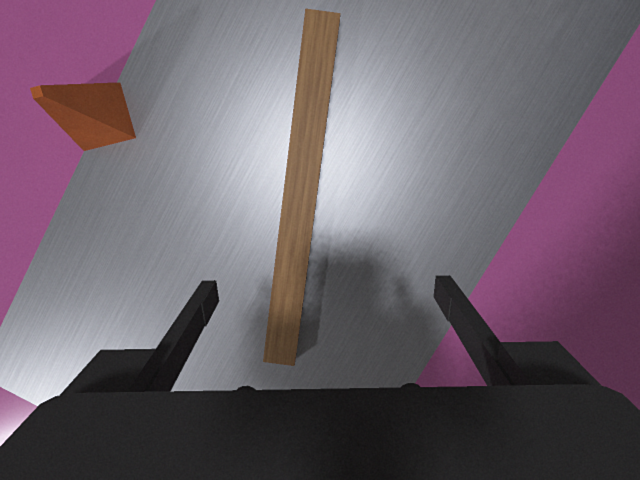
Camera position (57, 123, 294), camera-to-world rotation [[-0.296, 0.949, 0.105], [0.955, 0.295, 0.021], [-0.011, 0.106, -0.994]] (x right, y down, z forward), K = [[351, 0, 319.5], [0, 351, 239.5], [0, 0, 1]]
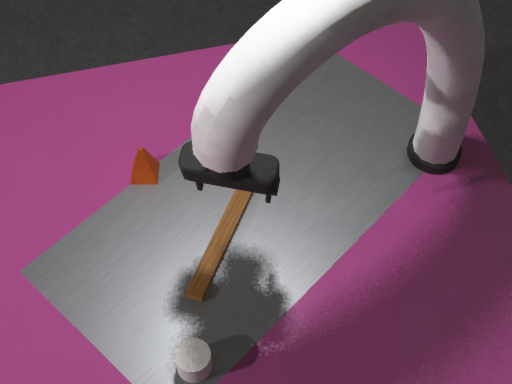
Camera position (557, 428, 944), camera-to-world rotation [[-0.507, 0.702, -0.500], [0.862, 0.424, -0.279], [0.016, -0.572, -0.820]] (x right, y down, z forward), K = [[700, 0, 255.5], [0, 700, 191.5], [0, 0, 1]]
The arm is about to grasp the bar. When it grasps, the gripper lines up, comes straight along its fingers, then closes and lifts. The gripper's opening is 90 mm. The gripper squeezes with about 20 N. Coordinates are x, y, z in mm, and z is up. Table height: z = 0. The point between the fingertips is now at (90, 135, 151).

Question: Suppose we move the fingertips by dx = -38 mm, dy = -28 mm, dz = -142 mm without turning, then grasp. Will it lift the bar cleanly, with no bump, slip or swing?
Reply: Yes.
